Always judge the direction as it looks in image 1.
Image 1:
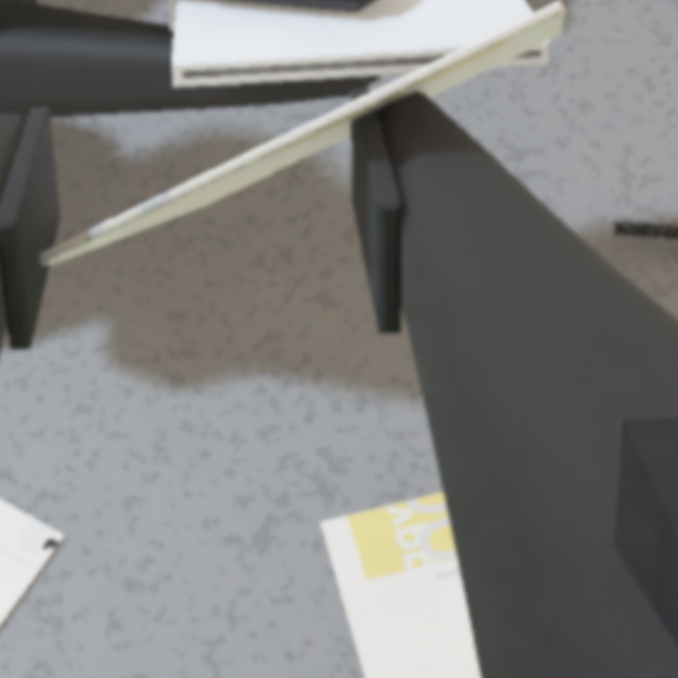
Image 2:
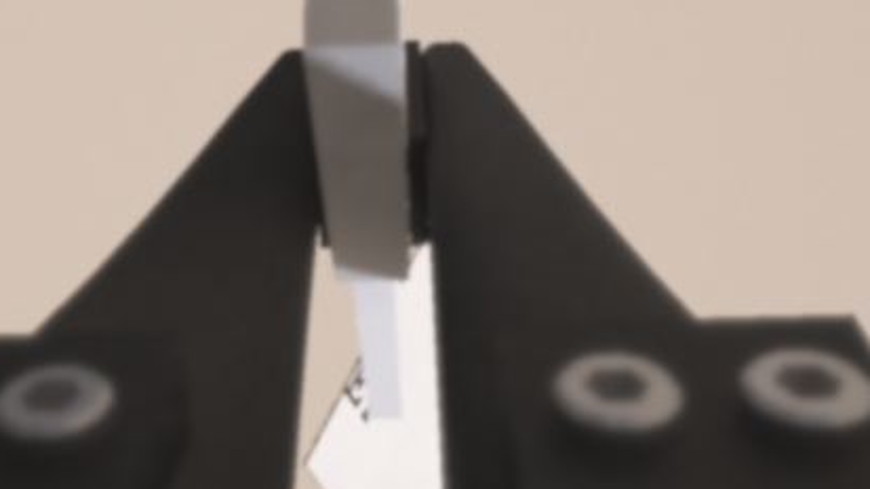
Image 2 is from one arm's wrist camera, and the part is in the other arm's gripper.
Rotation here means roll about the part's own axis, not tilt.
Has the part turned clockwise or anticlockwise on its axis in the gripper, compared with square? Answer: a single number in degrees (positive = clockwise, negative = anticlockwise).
-23.0
